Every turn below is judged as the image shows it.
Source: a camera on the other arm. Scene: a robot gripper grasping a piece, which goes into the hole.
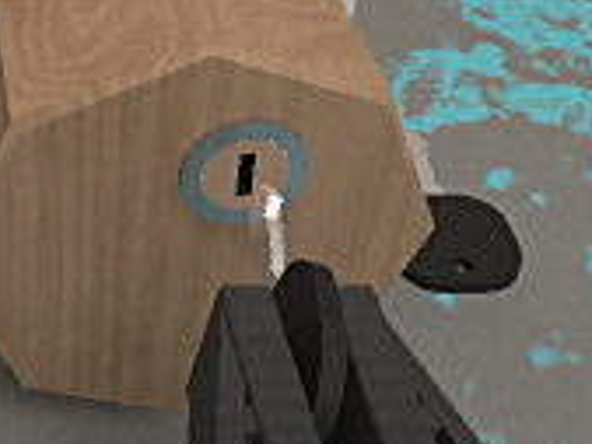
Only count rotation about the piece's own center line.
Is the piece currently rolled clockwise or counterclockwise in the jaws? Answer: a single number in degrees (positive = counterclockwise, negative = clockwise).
-9
